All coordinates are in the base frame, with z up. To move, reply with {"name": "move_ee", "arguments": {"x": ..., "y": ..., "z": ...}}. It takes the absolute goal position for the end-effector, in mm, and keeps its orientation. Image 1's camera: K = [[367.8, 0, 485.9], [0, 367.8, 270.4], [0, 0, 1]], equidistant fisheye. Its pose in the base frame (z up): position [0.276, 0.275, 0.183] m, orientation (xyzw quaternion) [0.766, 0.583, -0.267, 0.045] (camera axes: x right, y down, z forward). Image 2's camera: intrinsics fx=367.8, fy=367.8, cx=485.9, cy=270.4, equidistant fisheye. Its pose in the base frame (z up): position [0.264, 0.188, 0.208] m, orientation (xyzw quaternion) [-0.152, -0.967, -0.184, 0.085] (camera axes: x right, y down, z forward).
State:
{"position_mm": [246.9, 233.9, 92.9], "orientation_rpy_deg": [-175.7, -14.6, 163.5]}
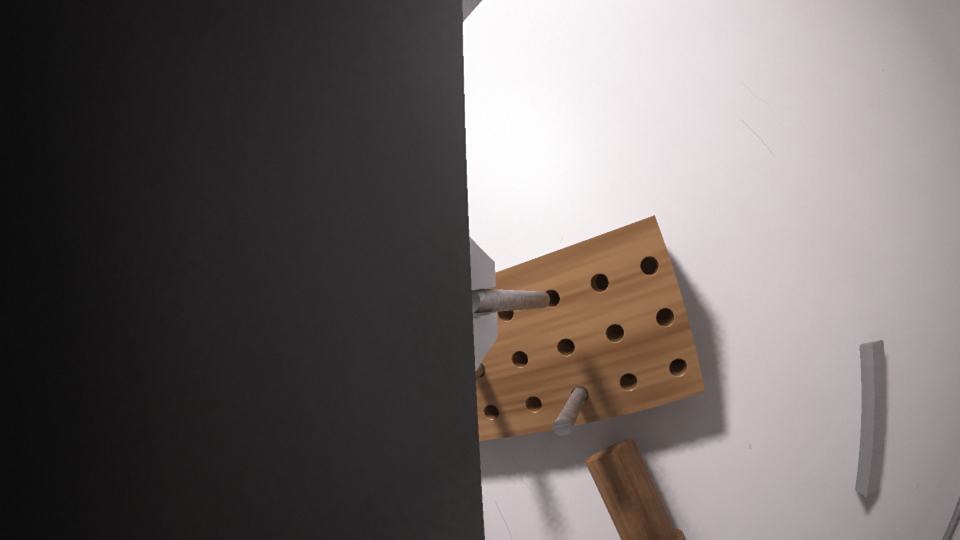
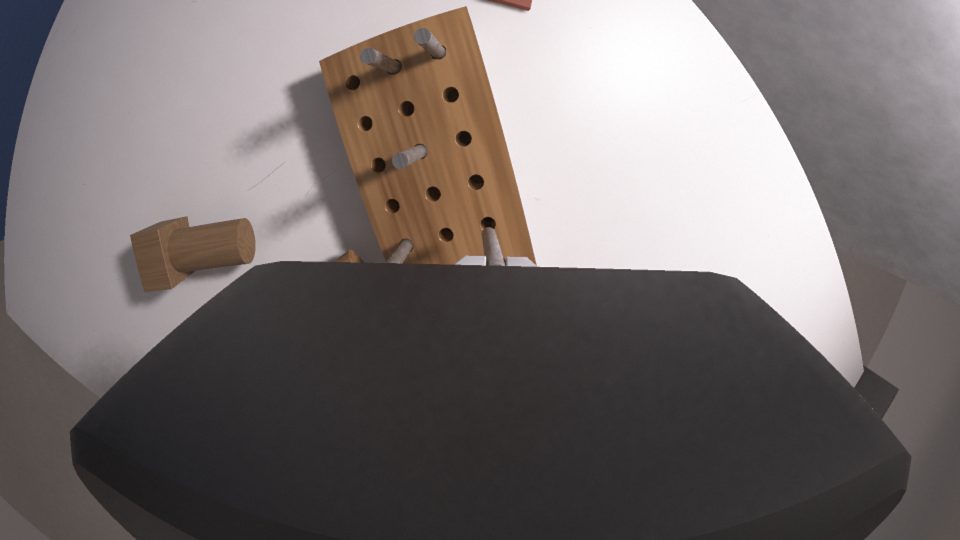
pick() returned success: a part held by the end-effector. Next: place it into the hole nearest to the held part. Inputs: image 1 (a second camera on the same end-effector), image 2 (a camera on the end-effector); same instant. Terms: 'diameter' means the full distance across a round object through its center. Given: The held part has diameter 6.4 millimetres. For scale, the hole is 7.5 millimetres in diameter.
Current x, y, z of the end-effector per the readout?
[246.9, 233.9, 92.9]

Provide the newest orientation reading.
[-175.7, -14.6, 163.5]

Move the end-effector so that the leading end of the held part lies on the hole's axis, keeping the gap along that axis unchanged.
{"name": "move_ee", "arguments": {"x": 247.6, "y": 233.6, "z": 92.7}}

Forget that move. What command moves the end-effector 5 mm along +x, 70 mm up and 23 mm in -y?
{"name": "move_ee", "arguments": {"x": 251.9, "y": 210.9, "z": 162.9}}
